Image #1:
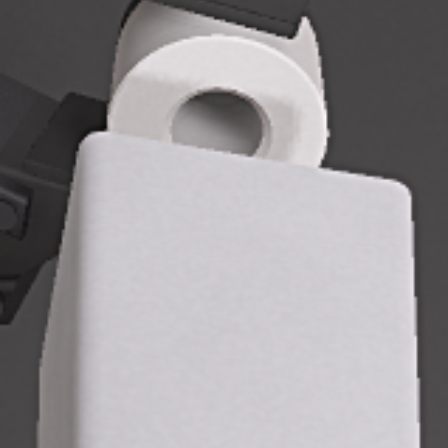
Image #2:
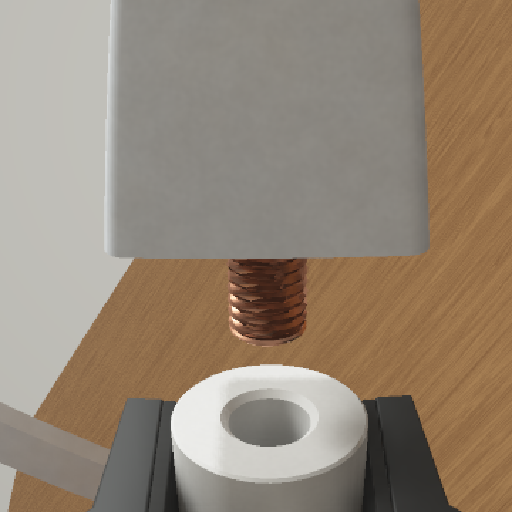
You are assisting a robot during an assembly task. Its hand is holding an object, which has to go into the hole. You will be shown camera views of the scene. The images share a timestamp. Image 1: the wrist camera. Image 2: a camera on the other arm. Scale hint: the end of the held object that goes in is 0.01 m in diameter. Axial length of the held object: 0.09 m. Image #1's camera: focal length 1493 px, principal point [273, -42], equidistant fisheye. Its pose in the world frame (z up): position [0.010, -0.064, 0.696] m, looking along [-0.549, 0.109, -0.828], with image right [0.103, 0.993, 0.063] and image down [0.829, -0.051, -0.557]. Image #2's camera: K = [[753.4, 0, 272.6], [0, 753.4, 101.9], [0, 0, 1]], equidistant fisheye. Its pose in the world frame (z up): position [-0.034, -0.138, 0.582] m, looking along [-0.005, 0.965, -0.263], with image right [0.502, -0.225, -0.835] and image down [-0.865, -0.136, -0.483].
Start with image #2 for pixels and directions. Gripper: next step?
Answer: It's lined up and straight, so push it straight in.
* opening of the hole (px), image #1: [217, 135]
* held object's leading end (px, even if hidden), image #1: [218, 198]
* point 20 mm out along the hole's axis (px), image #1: [216, 228]
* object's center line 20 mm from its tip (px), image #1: [218, 305]
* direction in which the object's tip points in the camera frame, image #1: [-0.03, -0.40, 0.92]
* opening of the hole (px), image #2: [269, 416]
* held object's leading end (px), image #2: [267, 327]
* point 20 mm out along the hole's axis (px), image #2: [268, 286]
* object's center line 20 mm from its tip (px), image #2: [266, 178]
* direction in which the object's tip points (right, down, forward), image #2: [0.01, 0.97, 0.23]
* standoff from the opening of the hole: 14.1 mm
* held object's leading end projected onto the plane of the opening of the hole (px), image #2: [268, 415]
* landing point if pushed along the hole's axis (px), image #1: [218, 134]
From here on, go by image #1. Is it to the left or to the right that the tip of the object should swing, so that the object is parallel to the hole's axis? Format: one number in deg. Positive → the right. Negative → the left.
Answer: 0
